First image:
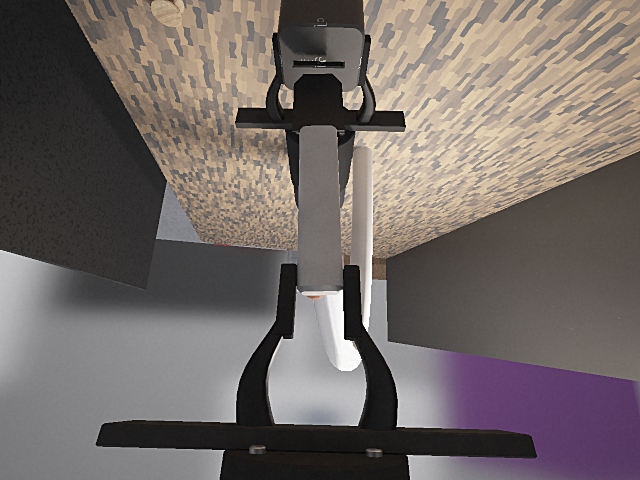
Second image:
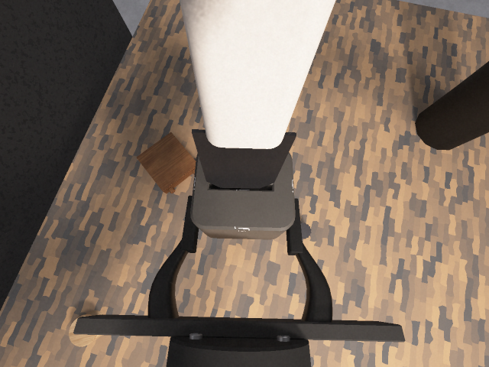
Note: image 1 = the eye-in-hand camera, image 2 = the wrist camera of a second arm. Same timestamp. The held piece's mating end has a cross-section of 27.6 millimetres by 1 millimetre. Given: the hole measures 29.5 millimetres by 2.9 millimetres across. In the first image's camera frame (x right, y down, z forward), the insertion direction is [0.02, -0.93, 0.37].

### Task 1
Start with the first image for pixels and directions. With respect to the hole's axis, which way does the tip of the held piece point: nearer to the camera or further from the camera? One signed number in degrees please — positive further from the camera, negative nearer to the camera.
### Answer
+1
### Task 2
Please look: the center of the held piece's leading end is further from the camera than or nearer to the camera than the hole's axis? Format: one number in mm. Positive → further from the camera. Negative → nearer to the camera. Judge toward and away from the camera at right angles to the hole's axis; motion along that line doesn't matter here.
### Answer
+2.4
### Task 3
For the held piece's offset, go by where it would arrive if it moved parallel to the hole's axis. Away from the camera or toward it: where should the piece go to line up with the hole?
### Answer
Toward it
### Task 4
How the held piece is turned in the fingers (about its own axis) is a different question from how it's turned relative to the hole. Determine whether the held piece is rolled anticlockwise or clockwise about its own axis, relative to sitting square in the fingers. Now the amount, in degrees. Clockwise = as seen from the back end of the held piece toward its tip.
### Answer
anticlockwise, 1°
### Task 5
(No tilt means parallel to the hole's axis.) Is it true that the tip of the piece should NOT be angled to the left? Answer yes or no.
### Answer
yes
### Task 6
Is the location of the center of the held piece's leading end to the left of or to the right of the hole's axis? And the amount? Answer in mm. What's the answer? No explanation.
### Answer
left, 0.2 mm
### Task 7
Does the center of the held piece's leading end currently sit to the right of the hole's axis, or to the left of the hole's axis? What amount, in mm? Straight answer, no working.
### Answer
left, 0.2 mm
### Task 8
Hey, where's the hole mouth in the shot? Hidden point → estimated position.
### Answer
(318, 64)
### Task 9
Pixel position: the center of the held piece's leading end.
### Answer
(317, 74)
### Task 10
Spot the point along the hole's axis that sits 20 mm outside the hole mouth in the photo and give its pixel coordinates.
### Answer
(317, 89)
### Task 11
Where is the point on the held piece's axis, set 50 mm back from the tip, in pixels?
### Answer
(318, 142)
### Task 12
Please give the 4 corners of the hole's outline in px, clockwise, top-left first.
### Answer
(293, 61), (343, 62), (343, 67), (293, 66)
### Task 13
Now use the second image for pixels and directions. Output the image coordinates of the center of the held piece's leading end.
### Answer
(239, 187)
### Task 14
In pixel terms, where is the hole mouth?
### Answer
(240, 186)
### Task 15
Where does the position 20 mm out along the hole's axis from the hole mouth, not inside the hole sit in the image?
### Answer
(240, 168)
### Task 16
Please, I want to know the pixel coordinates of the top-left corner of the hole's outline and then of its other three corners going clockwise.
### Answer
(209, 182), (272, 184), (272, 190), (208, 188)
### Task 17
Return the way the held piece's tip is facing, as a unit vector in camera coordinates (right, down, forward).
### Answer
[-0.05, 0.36, 0.93]
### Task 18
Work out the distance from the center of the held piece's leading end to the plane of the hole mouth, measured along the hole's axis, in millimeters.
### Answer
4.9 mm
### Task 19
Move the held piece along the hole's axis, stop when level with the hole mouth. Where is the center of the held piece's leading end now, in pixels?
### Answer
(240, 191)
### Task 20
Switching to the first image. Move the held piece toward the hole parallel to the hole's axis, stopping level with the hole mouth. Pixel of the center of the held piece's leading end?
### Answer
(317, 68)
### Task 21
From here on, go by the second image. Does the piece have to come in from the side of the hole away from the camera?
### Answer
No
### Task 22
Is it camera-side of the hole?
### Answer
Yes.
